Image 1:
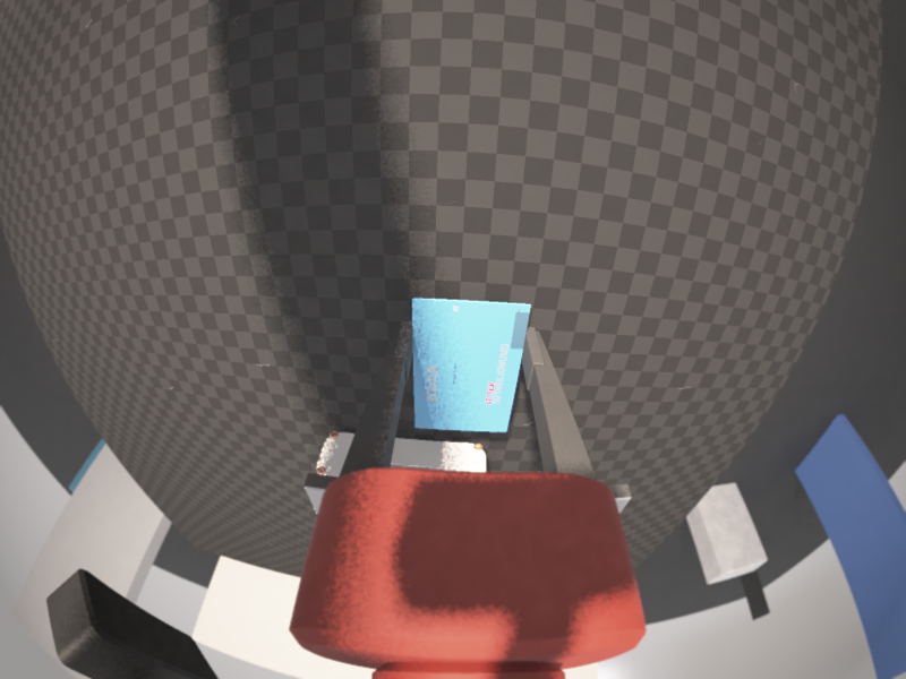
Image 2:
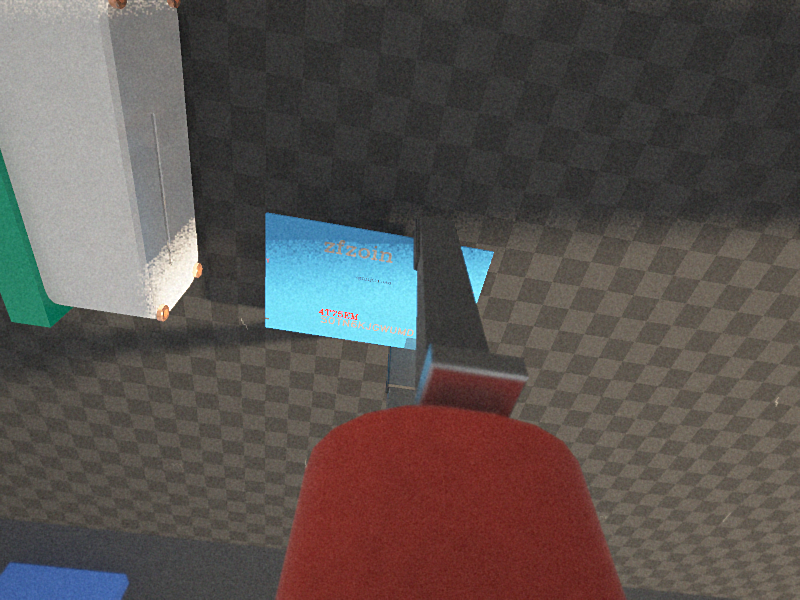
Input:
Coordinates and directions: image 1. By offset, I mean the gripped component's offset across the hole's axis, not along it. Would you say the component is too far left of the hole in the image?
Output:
No
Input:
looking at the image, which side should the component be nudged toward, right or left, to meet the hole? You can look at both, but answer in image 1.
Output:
left
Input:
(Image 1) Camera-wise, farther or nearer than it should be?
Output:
Farther
